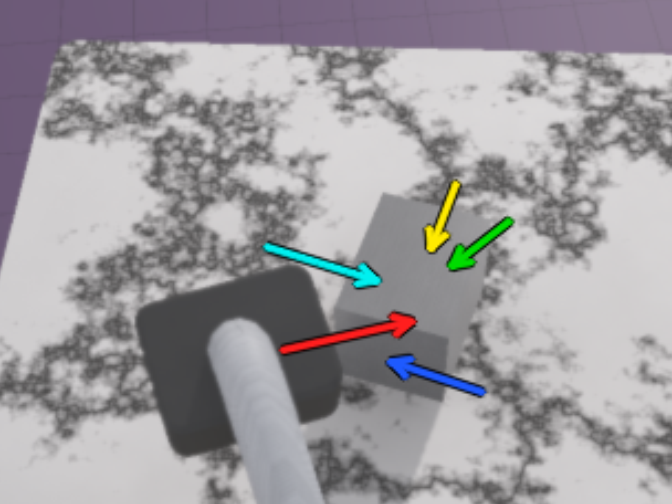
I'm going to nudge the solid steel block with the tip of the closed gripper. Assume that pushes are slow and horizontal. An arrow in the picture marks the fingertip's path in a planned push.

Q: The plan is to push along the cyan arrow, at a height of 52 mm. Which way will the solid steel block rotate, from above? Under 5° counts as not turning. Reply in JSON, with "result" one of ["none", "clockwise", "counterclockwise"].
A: {"result": "counterclockwise"}
